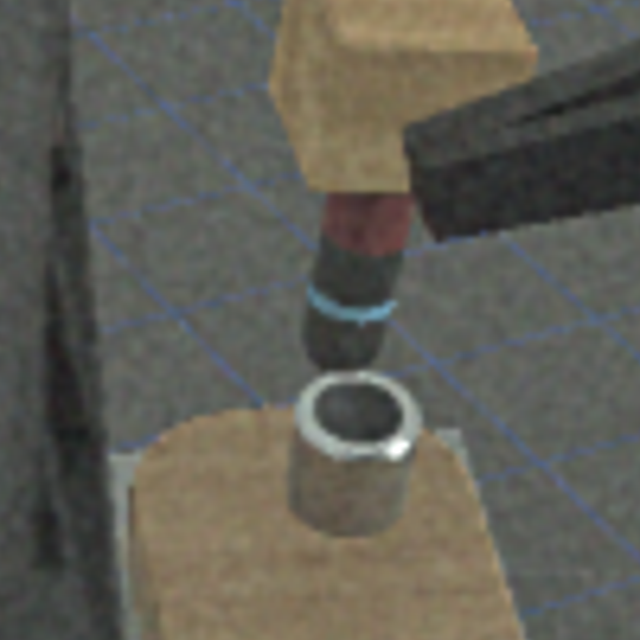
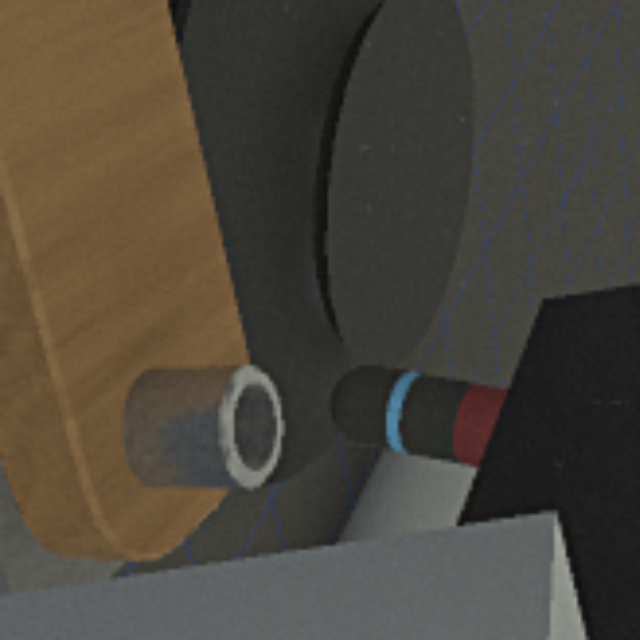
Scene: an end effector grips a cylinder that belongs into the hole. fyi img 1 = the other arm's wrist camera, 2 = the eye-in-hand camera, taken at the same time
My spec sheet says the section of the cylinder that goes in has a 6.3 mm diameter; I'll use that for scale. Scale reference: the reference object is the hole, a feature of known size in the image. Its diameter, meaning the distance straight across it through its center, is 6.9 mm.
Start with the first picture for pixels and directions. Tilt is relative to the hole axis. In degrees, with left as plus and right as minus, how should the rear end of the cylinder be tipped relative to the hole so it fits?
+3°
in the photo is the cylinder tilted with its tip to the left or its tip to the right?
left
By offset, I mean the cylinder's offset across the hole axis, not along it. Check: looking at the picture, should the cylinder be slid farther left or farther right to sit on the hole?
Farther right
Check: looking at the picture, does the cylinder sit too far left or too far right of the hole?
Too far left
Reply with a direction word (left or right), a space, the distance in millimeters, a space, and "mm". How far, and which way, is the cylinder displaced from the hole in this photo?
left 2 mm
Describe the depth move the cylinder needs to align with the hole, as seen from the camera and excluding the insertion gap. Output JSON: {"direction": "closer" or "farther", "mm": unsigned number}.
{"direction": "farther", "mm": 2}
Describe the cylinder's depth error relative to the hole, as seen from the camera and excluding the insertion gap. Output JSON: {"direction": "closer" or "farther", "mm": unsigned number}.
{"direction": "closer", "mm": 2}
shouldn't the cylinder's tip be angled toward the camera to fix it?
no
